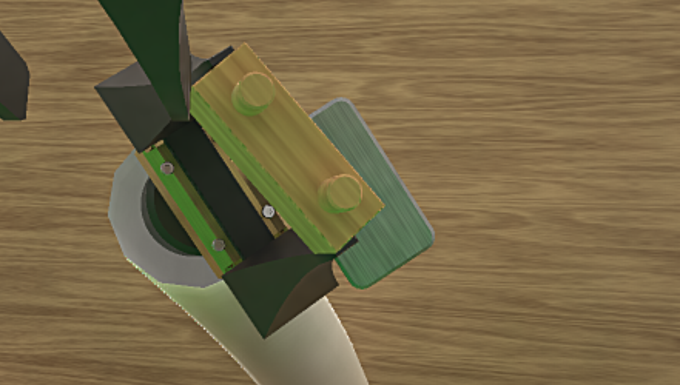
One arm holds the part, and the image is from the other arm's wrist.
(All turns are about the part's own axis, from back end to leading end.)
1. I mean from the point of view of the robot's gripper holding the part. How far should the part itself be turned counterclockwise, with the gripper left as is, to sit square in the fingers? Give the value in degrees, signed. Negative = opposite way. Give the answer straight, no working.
8
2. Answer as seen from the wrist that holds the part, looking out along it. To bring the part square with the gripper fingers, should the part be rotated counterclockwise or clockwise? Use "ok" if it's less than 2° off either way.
counterclockwise
